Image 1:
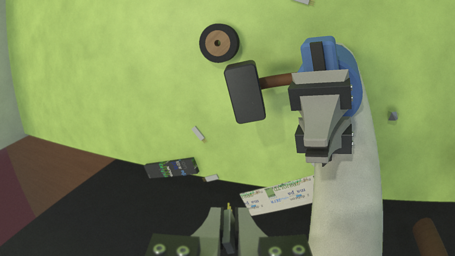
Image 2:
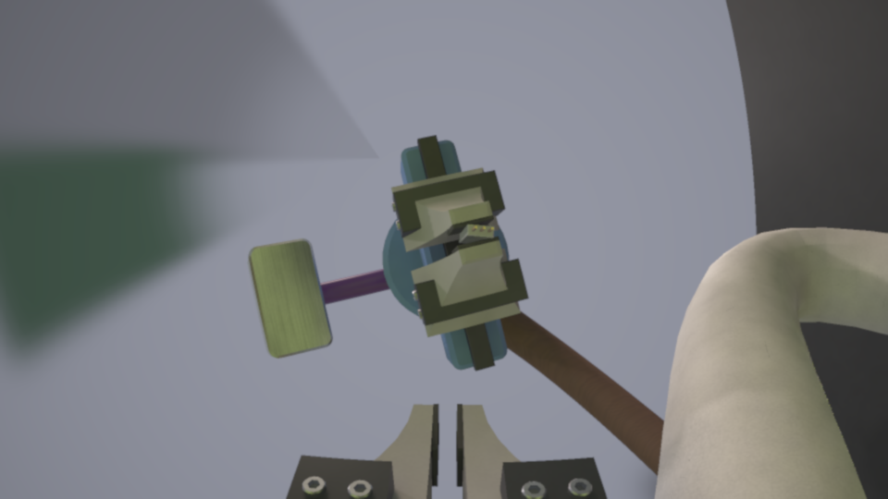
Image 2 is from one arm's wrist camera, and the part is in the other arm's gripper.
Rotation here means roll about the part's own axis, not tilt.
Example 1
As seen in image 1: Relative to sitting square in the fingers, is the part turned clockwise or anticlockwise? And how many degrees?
17.6 degrees anticlockwise

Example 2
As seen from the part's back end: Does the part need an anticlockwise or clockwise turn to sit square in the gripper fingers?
clockwise

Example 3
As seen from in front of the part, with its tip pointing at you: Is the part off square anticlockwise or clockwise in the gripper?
clockwise

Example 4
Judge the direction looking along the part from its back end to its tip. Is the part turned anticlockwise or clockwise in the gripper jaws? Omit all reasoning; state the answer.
anticlockwise
